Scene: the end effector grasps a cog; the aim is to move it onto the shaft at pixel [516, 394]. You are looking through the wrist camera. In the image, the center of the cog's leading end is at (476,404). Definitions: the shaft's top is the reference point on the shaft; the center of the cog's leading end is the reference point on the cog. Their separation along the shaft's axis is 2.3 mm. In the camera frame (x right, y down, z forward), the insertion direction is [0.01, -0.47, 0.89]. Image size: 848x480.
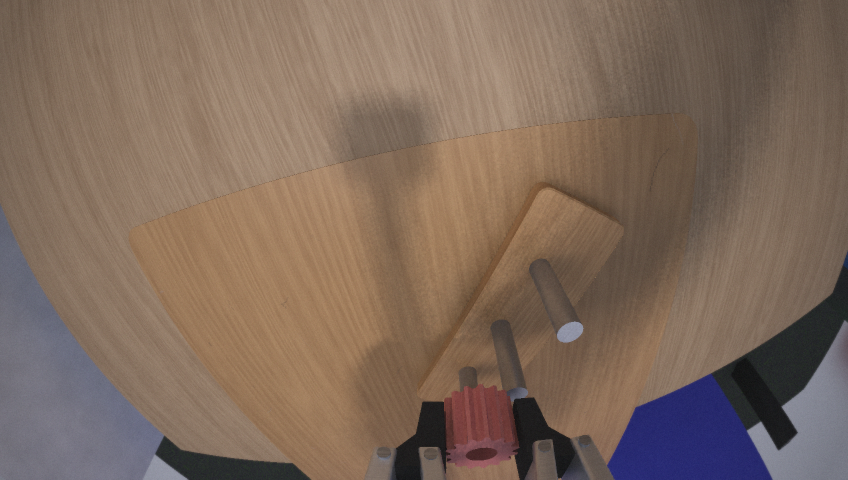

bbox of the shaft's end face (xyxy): [504, 387, 527, 401]
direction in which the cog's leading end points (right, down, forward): [0.01, -0.47, 0.88]
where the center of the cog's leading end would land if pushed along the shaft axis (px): (476,399)

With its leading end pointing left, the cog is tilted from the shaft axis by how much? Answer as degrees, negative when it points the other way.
0
